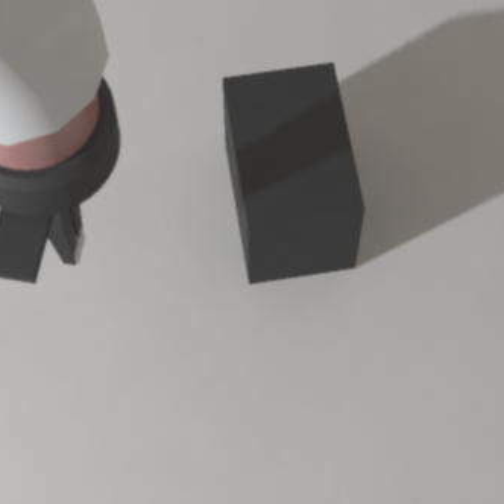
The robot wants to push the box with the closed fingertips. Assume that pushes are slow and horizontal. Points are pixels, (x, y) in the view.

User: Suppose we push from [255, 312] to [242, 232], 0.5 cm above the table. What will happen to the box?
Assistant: It slides, and turns clockwise by about 30° (seen from above).
